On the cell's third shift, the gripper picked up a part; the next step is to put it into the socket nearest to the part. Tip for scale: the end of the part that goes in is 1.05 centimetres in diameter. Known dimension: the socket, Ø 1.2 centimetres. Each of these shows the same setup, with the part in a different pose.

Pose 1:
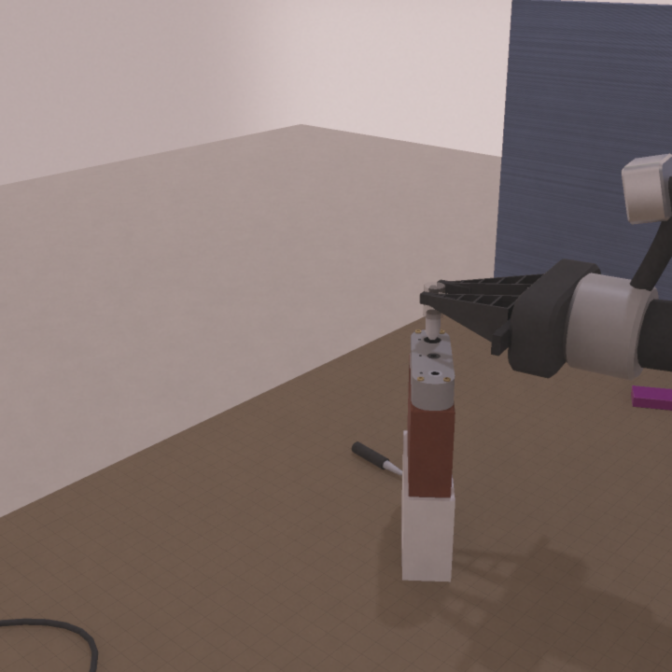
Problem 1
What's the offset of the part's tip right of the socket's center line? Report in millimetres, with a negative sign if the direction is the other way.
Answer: 0

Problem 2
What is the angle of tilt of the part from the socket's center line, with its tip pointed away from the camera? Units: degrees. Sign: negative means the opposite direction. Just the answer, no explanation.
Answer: 0.0

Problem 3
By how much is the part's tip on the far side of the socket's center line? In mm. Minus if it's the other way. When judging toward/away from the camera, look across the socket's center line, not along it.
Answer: 0
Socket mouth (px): [432, 339]

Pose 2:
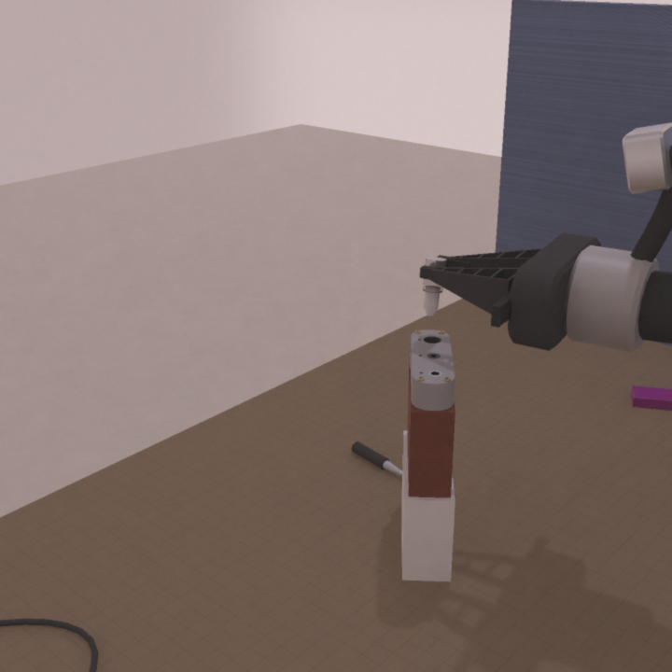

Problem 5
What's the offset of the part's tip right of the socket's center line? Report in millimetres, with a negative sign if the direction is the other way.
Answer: -2

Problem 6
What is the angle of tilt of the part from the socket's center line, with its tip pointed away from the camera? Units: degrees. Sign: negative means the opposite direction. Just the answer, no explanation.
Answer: -9.7

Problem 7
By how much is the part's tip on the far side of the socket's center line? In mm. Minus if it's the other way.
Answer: 0
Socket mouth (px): [432, 339]

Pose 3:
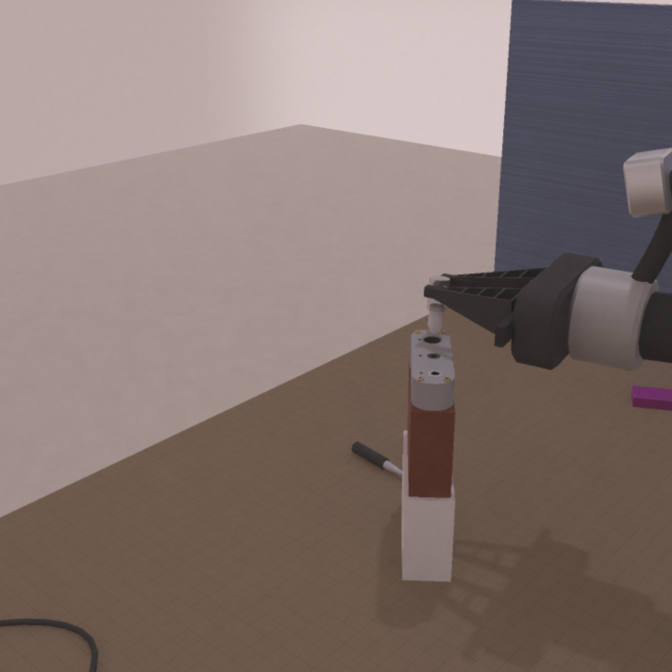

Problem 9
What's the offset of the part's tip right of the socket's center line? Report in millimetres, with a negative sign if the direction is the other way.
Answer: 1

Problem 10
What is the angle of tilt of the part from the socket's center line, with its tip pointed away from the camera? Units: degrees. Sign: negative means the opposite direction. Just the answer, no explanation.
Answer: -6.7

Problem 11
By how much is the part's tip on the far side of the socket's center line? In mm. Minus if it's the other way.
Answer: 7
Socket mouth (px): [432, 339]

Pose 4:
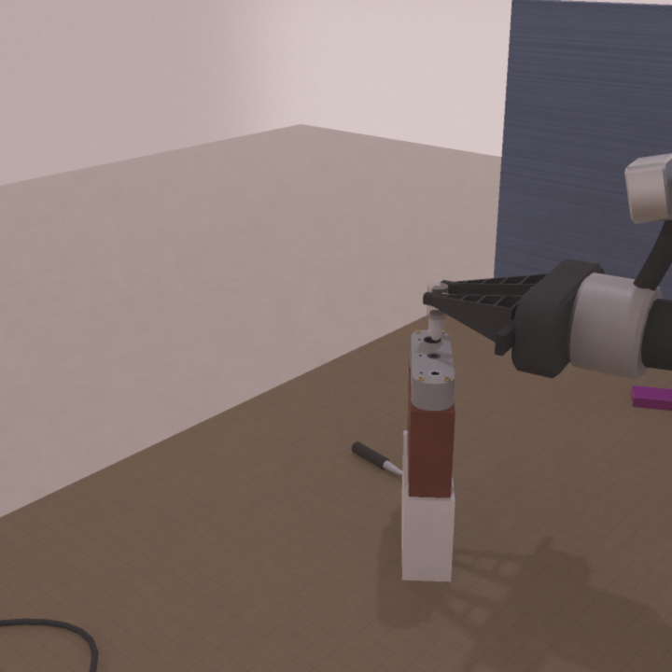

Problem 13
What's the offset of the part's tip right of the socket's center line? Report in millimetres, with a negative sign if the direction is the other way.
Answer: 2

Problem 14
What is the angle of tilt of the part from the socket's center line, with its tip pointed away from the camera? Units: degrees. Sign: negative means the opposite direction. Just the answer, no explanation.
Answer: 0.0
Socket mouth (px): [432, 339]

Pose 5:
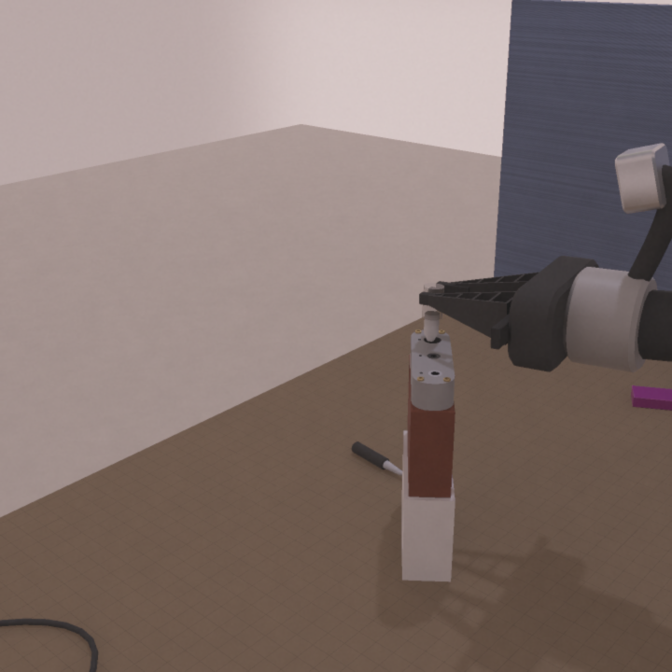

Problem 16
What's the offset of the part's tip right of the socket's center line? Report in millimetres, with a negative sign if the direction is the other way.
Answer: -1

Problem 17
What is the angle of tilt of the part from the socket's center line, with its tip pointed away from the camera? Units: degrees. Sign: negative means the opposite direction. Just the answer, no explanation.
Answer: -3.0

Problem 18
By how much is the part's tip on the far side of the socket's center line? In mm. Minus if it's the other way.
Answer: -1
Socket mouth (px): [432, 339]
